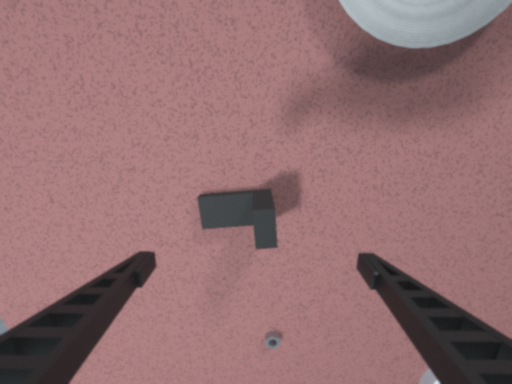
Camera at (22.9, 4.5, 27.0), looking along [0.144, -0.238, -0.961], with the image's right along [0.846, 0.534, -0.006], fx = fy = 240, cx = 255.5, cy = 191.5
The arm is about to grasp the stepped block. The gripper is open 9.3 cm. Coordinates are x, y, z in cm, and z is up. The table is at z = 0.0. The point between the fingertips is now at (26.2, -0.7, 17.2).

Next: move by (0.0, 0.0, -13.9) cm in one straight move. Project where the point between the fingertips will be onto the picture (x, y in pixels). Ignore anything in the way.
(256, 184)

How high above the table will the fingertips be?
3.3 cm

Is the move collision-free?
Yes
